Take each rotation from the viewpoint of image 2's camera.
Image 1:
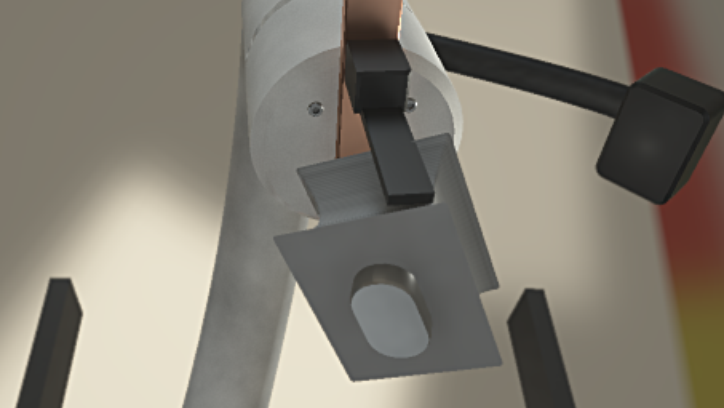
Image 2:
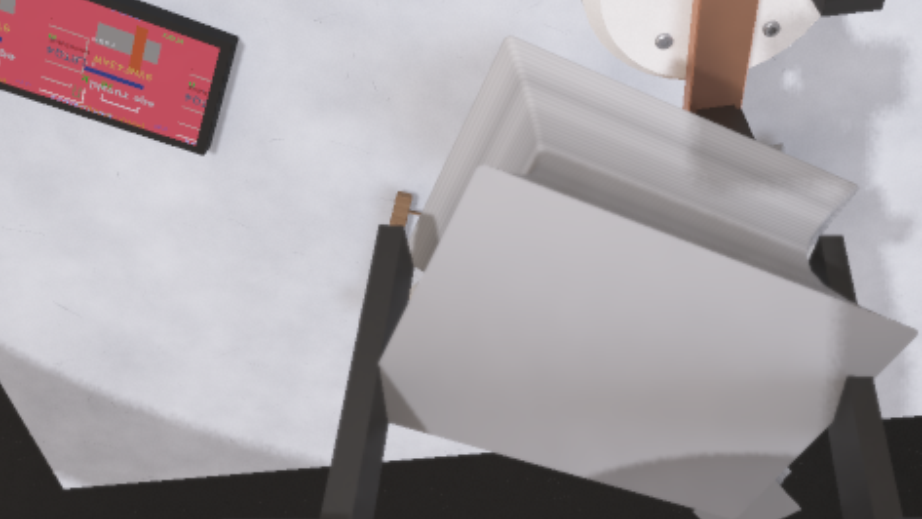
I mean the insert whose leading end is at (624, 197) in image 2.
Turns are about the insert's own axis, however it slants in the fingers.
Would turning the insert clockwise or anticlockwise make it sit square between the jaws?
Anticlockwise
